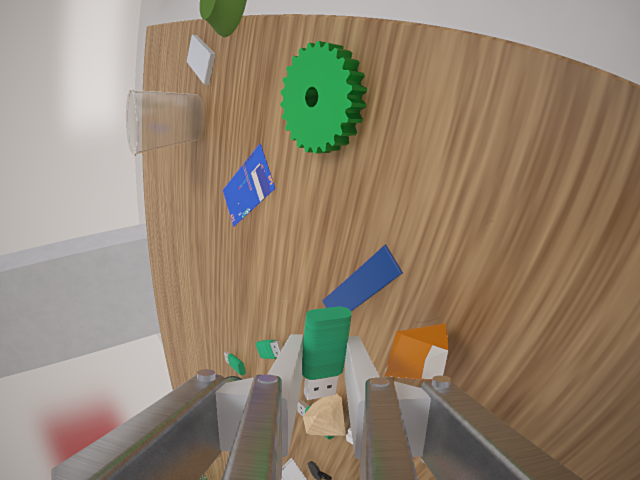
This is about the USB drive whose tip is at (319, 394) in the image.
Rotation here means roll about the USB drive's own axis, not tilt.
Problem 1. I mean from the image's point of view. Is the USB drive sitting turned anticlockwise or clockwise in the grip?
Anticlockwise
